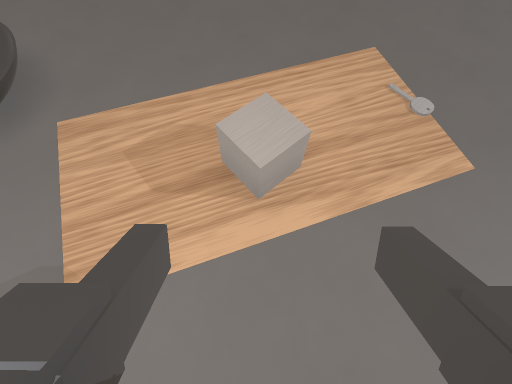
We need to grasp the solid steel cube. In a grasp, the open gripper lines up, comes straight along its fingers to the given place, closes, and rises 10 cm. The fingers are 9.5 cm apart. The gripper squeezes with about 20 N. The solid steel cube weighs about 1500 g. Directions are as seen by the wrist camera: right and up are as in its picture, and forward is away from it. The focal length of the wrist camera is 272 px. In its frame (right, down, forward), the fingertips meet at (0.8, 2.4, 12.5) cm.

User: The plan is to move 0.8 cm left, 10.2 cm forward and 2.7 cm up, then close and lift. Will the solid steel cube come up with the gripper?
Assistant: No

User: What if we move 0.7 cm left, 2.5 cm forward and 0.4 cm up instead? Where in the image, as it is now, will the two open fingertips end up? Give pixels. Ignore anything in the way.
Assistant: (171, 229) and (343, 230)

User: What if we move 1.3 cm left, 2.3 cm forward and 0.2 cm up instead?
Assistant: (160, 232) and (334, 233)

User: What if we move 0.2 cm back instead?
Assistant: (168, 245) and (378, 247)

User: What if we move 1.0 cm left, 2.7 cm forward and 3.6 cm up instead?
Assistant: (166, 170) and (336, 172)

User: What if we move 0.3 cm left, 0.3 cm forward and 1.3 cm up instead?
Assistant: (166, 215) and (367, 217)

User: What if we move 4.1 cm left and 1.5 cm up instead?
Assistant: (79, 210) and (286, 212)

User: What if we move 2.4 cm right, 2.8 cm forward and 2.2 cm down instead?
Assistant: (228, 274) and (397, 275)
